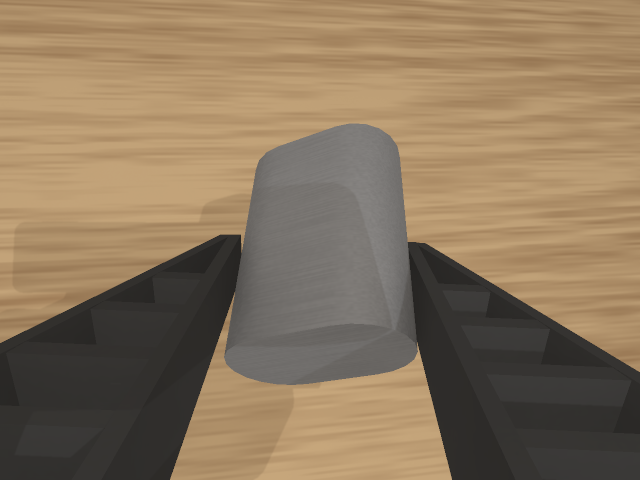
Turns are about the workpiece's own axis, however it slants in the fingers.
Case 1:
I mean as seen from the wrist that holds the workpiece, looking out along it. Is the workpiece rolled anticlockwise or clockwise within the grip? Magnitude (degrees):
anticlockwise, 27°

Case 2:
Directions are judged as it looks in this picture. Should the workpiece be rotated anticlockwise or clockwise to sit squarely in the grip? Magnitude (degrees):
clockwise, 27°

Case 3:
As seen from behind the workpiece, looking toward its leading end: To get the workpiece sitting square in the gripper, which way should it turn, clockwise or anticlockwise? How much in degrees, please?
clockwise, 27°
